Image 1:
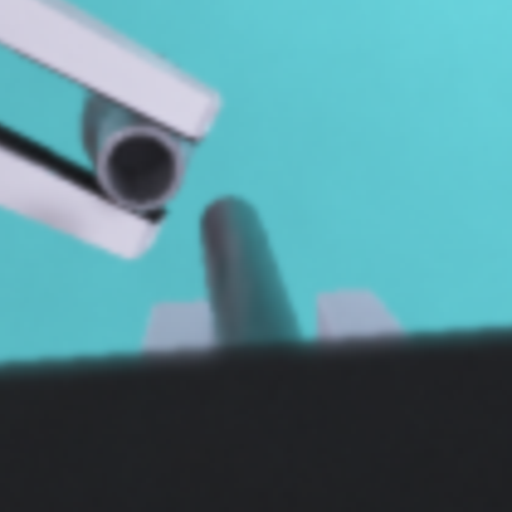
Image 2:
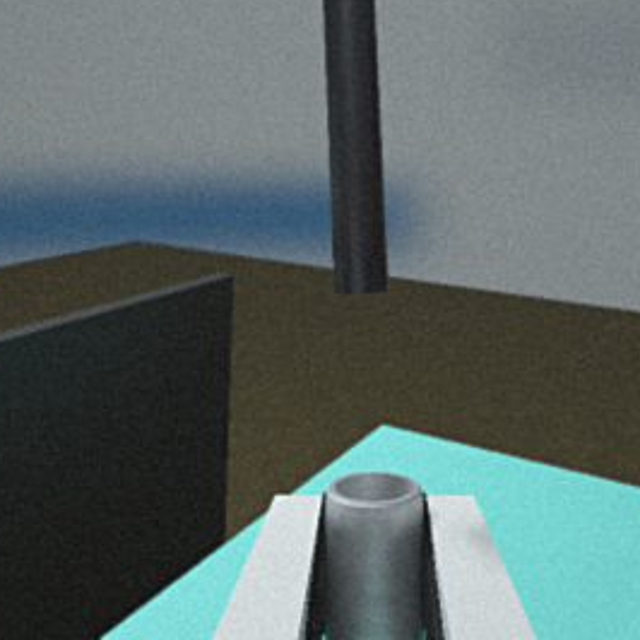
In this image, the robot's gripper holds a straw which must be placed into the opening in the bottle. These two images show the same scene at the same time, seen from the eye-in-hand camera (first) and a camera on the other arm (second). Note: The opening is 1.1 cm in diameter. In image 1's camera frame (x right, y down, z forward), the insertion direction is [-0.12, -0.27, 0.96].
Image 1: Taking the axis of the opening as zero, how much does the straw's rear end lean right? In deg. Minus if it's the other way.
-1.1
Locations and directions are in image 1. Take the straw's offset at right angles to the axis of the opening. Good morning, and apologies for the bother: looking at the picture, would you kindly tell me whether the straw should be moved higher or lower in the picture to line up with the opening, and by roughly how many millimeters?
Higher, by 4.1 mm
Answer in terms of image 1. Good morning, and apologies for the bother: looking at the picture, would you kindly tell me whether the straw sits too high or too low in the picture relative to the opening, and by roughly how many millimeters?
Too low, by 4.1 mm
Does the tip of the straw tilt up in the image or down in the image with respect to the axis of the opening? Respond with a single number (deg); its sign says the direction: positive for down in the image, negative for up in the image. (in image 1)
+3.6
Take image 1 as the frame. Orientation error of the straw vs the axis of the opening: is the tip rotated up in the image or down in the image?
Down
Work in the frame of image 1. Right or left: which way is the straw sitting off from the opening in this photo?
right
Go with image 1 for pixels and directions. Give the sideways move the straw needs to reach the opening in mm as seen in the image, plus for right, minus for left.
-12.4 mm
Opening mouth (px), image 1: [141, 169]
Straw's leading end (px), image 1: [230, 227]
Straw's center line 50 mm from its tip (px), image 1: [246, 292]
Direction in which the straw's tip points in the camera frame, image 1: [-0.10, -0.21, 0.97]
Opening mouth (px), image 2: [374, 486]
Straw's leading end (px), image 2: [361, 290]
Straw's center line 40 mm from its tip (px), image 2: [350, 44]
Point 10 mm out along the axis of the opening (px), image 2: [374, 410]
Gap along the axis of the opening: 25.3 mm
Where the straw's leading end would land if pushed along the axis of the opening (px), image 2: [361, 457]
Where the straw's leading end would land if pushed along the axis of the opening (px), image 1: [221, 193]
